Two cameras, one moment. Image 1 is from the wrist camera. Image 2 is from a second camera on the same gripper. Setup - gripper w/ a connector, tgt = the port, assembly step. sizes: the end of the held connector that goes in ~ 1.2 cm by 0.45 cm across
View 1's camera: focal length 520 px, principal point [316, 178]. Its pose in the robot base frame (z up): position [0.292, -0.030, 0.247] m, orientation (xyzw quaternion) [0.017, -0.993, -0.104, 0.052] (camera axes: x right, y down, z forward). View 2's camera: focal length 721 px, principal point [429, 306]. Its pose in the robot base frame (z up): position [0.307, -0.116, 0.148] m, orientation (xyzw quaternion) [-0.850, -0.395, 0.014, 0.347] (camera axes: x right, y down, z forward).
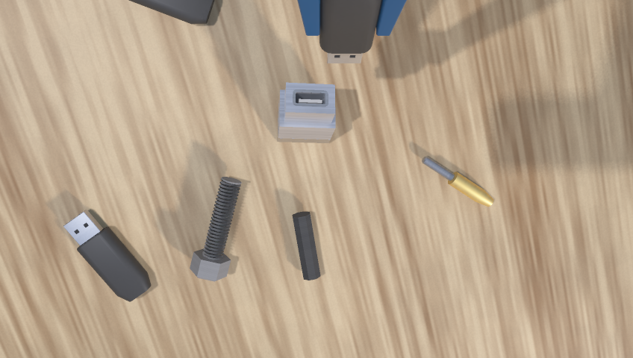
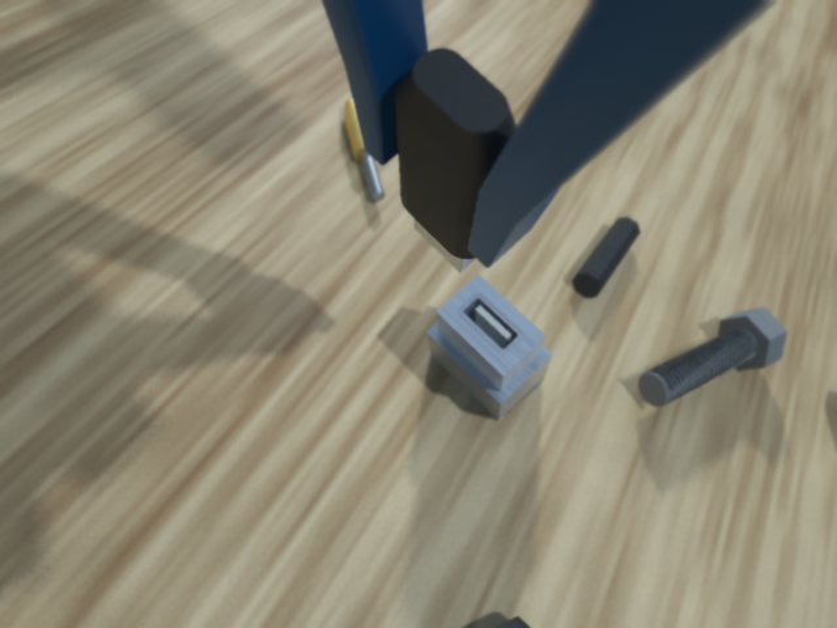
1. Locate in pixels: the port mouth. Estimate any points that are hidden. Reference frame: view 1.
[310, 98]
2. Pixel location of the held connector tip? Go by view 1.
[344, 57]
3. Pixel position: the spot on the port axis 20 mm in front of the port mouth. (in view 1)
[315, 78]
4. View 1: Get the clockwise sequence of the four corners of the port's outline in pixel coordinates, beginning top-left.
[295, 92], [325, 93], [325, 104], [295, 103]
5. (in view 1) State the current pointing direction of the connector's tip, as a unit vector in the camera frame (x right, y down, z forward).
[0.00, 0.22, 0.97]
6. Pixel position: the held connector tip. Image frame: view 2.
[445, 242]
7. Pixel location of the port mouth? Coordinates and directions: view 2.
[490, 323]
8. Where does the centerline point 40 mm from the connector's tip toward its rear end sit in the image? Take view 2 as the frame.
[457, 123]
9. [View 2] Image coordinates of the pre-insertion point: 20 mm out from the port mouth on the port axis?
[493, 287]
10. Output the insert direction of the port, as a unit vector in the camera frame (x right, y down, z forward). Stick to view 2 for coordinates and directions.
[0.05, 0.37, 0.93]
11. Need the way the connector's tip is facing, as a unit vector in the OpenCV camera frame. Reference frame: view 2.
[-0.01, 0.28, 0.96]
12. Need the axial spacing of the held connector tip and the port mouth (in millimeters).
31.3 mm
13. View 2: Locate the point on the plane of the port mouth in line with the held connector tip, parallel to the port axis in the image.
[449, 306]
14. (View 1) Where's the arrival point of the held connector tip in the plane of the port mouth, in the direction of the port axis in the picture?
[332, 91]
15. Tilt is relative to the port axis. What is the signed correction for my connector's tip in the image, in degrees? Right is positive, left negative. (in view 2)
4°
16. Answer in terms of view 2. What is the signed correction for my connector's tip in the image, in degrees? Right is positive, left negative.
4°
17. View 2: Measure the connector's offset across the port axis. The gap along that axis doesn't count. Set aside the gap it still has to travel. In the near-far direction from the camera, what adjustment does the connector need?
Move it nearer the camera.
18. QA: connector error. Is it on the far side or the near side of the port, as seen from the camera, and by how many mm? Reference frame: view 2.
Far side, 3.9 mm
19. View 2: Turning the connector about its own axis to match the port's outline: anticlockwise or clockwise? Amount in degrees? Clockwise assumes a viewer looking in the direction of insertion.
0°
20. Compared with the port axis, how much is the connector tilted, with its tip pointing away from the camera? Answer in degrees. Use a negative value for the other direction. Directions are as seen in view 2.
5
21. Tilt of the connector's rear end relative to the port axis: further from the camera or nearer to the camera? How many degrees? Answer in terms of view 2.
Nearer, 5°
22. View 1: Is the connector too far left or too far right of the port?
right
